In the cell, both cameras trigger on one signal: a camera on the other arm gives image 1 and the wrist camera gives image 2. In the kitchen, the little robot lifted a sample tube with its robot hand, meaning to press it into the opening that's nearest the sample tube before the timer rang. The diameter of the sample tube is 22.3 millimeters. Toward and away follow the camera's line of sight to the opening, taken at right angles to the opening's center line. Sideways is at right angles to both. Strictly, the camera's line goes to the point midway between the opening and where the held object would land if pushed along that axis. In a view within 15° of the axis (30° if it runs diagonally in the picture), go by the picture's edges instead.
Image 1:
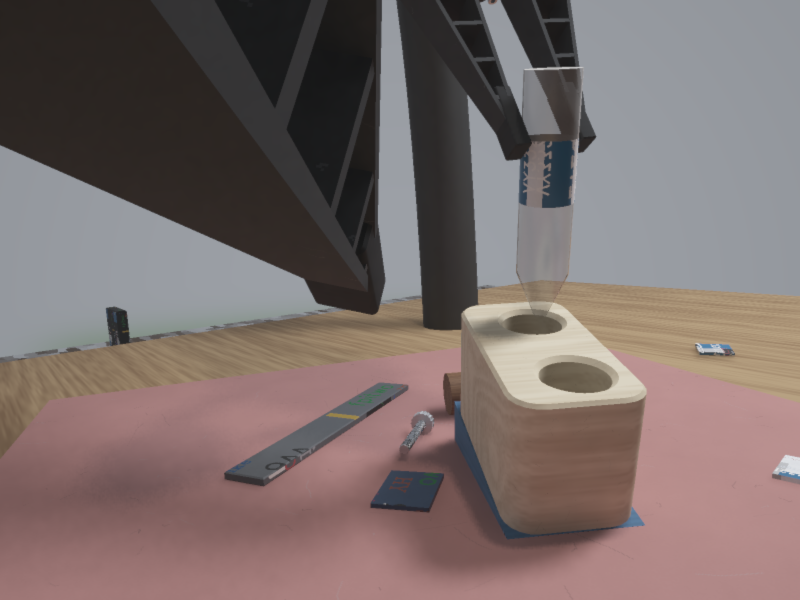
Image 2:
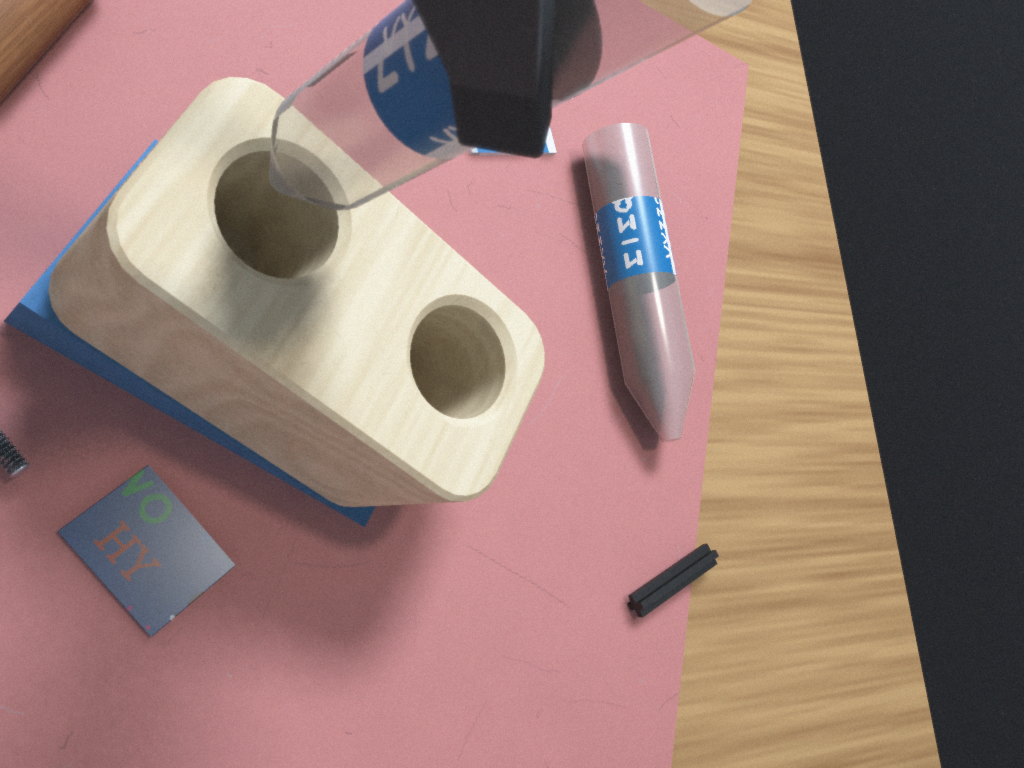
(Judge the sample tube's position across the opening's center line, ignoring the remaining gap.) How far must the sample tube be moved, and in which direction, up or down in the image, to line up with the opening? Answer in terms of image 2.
4.9 mm down
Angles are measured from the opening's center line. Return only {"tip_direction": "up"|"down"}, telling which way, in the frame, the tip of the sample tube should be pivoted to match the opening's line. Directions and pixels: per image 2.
{"tip_direction": "down"}
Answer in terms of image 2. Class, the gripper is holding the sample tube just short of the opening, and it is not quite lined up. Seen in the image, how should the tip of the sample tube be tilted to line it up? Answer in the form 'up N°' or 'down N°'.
down 2°
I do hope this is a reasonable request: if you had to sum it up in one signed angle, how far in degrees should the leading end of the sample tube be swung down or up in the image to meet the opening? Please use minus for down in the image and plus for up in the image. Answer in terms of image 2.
-2°
